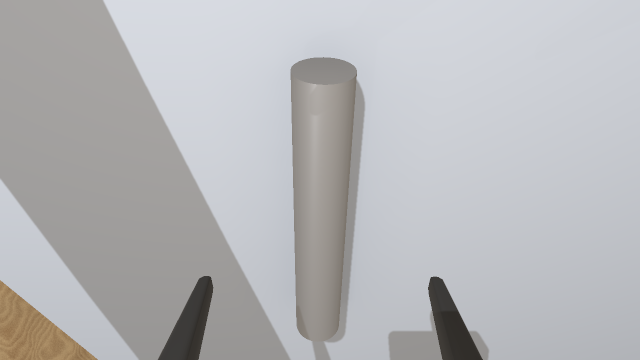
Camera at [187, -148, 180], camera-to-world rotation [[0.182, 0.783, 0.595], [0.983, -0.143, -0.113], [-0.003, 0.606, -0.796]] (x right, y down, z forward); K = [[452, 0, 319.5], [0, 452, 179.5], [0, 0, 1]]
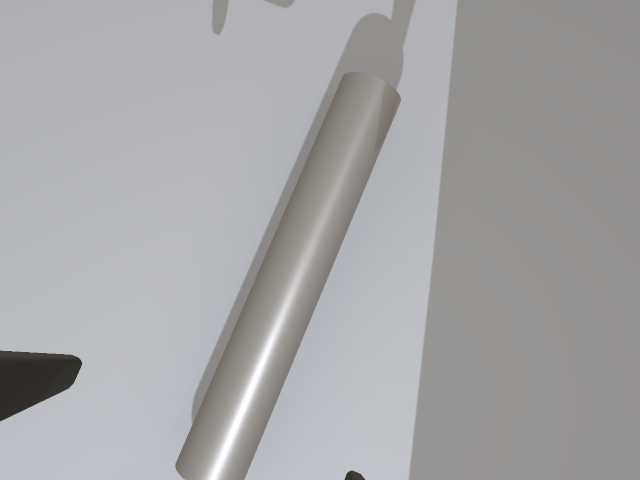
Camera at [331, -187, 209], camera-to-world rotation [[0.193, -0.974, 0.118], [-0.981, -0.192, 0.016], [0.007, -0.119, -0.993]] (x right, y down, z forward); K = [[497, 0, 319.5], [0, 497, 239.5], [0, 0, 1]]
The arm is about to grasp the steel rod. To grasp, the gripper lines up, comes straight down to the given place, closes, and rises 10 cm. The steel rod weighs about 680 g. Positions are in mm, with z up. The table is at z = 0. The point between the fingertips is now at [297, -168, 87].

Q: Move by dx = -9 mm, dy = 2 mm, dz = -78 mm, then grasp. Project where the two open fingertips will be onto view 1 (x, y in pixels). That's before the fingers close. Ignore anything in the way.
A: [244, 129] and [400, 129]

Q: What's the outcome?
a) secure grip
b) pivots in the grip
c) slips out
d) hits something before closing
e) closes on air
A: b

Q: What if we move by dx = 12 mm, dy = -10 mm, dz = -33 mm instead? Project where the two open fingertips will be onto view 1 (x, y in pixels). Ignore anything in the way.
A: [213, 238] and [387, 238]

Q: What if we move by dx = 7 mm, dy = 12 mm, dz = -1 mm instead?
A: [255, 289] and [467, 290]
